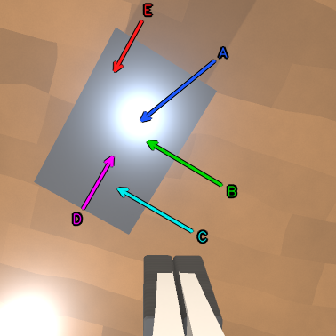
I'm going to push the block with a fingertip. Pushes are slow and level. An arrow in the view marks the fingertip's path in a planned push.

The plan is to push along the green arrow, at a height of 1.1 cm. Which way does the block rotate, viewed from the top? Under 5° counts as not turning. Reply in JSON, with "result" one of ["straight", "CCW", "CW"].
{"result": "straight"}
